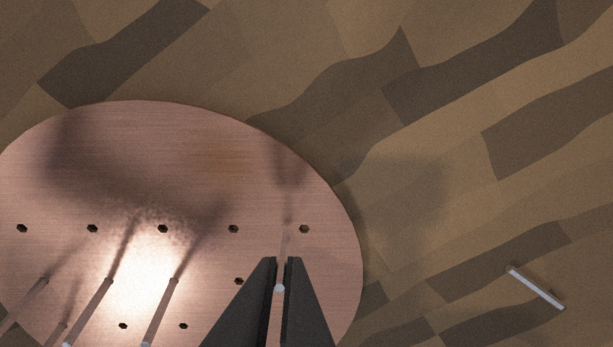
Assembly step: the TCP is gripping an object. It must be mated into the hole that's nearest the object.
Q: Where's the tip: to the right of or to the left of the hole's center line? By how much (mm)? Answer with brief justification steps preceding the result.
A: Tip at (285, 232), hole at (304, 228)
Gap along the axis ≈ 3.0 mm
Pushed straight in, it lands at (286, 227)
Its miss has a component of 17.9 px left
Scale that way ≈ 2.8 px/mm
Offset = 17.9 / 2.8 = 6.4 mm
So: left, 6.4 mm
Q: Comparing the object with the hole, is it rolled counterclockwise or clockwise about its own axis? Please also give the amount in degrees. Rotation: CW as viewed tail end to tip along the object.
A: Unclear from this view: probably between 21 degrees clockwise and 9 degrees counterclockwise. I'd look again from closer, or from another side.
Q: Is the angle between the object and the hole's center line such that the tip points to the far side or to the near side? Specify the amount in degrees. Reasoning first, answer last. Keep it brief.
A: If it were straight, the object would be seen about 36° from end-on
It's seen about 26° from end-on
Its tail end leans 36 - 26 = 10° to the near side, so its tip points to the far side
So: far side, 10 degrees
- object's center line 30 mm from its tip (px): (280, 281)
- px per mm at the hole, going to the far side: 2.3
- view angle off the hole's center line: 36 degrees
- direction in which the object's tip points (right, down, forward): [0.00, -0.30, 0.95]
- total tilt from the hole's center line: 10 degrees
